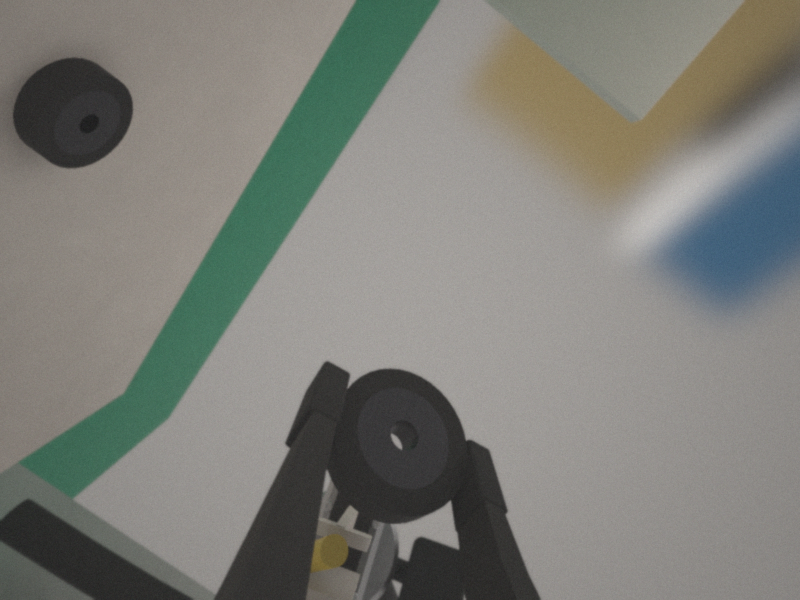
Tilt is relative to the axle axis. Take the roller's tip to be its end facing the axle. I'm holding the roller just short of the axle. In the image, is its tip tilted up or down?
Down
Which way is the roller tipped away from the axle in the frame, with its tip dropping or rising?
dropping
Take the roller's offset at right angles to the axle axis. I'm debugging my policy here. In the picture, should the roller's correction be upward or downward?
Downward
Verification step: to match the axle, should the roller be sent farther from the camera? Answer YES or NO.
NO
